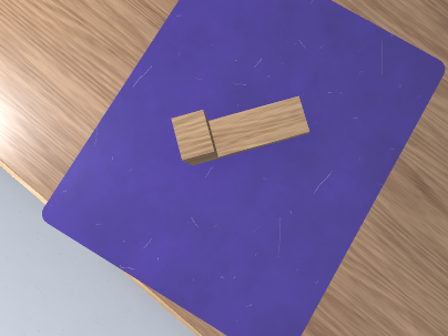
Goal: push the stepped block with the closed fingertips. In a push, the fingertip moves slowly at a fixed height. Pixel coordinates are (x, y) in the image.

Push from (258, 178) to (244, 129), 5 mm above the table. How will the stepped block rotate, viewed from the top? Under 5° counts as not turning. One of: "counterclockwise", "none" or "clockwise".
counterclockwise
